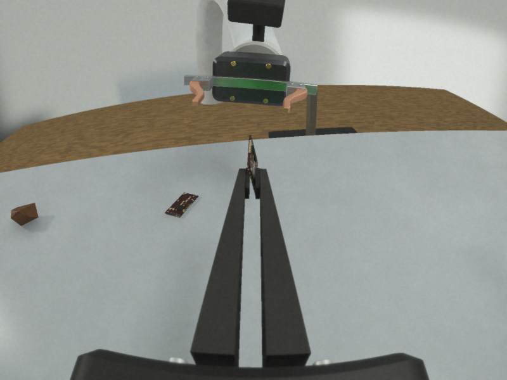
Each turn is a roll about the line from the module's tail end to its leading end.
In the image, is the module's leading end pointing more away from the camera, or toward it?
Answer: Away

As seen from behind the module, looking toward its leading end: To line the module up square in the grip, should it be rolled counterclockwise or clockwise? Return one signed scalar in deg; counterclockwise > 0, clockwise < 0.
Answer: -13.1
